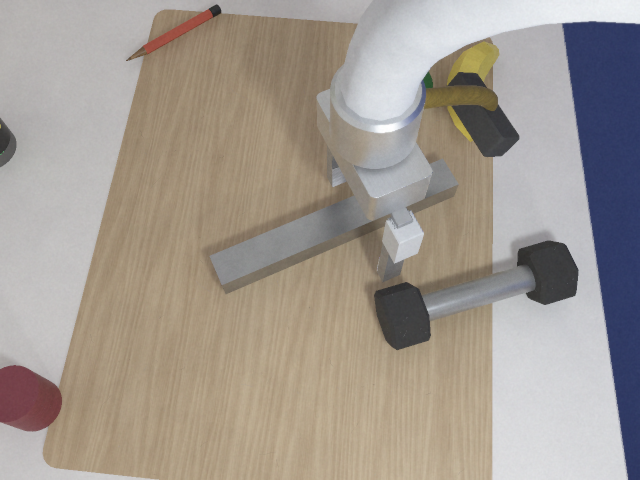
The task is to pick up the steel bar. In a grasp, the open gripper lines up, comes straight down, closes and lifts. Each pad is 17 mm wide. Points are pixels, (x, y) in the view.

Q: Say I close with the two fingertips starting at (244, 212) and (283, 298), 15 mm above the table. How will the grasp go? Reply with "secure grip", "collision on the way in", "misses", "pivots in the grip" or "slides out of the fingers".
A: pivots in the grip
